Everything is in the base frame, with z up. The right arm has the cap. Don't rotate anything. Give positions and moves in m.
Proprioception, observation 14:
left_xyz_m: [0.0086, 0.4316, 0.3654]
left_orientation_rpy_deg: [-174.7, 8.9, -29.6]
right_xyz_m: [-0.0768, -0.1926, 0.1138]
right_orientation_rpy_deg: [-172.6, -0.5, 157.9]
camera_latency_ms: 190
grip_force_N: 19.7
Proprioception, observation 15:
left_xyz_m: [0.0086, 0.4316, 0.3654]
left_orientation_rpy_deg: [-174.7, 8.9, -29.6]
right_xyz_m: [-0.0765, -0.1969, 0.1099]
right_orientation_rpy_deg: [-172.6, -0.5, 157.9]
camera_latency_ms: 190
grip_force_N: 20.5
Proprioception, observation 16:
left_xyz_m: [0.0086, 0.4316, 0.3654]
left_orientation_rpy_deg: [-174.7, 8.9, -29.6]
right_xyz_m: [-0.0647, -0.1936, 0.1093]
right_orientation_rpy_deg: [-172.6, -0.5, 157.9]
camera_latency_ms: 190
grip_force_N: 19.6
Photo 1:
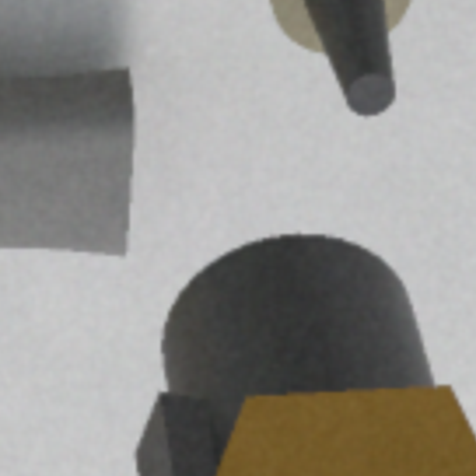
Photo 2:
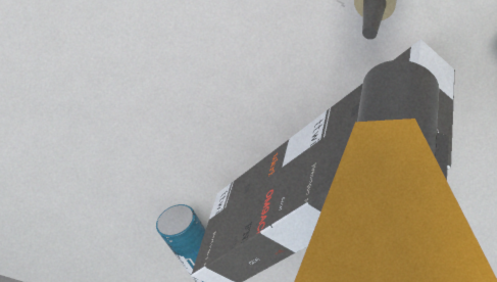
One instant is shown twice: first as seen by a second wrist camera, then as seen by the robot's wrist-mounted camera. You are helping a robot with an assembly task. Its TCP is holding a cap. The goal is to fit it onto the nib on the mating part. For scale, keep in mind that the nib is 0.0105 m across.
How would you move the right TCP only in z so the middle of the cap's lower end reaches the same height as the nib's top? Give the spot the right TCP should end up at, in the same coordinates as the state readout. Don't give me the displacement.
[-0.0647, -0.1936, 0.0908]
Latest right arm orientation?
[-172.6, -0.5, 157.9]
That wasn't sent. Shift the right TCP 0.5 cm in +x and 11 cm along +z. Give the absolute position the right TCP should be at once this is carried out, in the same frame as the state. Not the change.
[-0.0597, -0.1936, 0.2193]
